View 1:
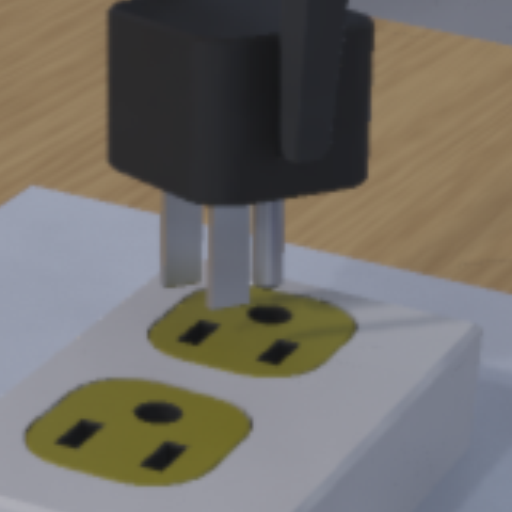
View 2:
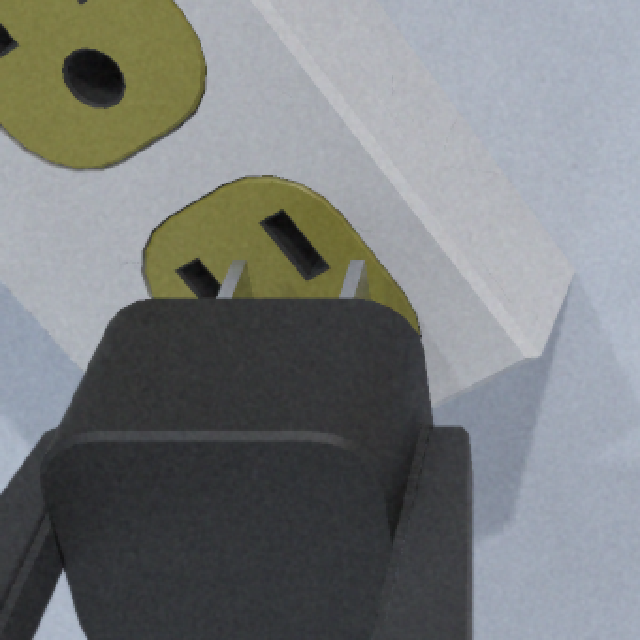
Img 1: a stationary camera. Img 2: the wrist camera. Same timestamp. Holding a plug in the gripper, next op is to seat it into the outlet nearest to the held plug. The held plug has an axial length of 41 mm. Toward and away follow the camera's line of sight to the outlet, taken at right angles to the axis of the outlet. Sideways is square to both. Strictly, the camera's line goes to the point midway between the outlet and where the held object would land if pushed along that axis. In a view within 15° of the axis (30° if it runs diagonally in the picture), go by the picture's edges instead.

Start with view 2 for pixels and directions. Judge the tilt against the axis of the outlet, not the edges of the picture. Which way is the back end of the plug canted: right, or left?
It's canted right.

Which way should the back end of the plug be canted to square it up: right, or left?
It should be canted left.

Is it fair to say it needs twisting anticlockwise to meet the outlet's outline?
Yes

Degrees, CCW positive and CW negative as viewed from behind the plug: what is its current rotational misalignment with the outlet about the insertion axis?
-32°

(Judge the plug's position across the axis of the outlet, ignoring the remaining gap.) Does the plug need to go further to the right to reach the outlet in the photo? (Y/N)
N

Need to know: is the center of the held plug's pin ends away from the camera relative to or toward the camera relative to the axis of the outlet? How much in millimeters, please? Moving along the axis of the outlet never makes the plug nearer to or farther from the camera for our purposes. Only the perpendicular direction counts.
3.2 mm toward

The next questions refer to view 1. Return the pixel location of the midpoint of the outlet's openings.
(253, 329)

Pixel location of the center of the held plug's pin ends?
(233, 291)

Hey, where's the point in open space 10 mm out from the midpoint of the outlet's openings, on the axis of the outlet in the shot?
(257, 265)

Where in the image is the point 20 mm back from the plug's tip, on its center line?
(236, 156)

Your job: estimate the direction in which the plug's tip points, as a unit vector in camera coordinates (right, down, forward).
[0.00, 0.91, 0.42]

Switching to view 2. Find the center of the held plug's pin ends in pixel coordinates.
(310, 322)

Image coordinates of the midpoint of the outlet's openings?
(281, 304)

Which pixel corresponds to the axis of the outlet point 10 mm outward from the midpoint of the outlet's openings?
(251, 351)

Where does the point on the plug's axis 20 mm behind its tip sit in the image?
(273, 430)

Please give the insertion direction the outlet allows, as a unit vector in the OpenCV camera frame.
[0.12, -0.56, 0.82]

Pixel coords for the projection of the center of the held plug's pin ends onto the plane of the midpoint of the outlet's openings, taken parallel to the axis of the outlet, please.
(322, 302)

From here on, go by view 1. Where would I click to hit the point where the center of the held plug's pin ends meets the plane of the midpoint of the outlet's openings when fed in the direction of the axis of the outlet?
(231, 317)

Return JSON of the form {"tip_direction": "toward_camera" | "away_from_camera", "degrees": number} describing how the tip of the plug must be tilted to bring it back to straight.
{"tip_direction": "away_from_camera", "degrees": 7}
